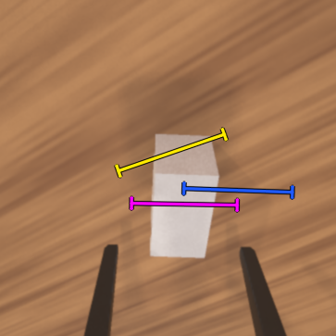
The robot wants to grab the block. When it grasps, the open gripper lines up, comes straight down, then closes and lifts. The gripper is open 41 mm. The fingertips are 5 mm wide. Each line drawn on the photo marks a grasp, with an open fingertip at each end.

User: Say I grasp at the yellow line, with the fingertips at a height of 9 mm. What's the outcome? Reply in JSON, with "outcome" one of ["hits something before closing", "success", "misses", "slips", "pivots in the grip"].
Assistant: {"outcome": "slips"}
